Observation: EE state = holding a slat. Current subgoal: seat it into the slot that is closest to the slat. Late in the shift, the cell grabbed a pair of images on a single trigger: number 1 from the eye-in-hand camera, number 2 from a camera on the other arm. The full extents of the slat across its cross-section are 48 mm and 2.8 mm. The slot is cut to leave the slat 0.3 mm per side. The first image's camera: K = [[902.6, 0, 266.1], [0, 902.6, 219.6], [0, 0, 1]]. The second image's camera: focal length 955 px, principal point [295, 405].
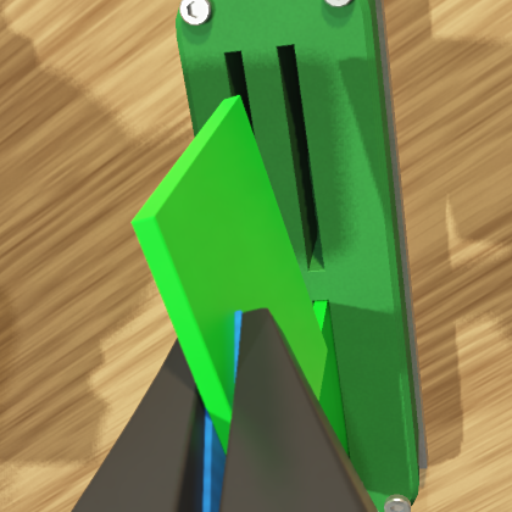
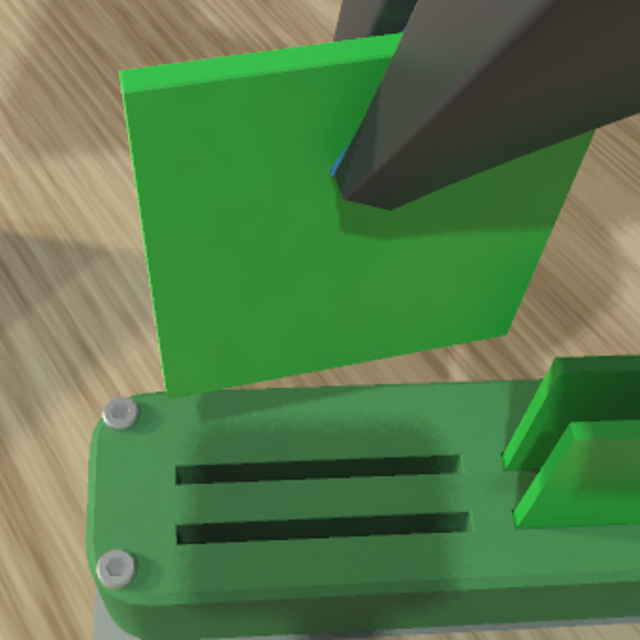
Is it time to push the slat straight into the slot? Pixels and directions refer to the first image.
Not yet. Turn the slat 10.1 deg clockwise, as seen from its rear end. Then slide it straight in.
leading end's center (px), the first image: [278, 230]
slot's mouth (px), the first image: [301, 163]
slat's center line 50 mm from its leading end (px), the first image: [221, 392]
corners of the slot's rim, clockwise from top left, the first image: [276, 46], [293, 44], [324, 270], [308, 271]
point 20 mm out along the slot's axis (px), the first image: [289, 197]
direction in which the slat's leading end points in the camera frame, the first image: [0.15, -0.37, 0.92]
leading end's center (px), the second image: [339, 358]
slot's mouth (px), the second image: [320, 469]
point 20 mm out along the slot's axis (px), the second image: [329, 412]
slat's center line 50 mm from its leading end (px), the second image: [386, 69]
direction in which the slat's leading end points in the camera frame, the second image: [-0.05, 0.49, 0.87]
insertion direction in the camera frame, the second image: [-0.05, 0.49, 0.87]
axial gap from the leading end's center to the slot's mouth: 35.3 mm
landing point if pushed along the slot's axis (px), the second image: [321, 469]
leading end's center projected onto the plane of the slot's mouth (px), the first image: [301, 164]
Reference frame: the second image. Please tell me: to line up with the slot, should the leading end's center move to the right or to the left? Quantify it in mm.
left, 0.1 mm
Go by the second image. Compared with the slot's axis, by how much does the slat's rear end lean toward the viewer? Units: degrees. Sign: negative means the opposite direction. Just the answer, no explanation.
0.0
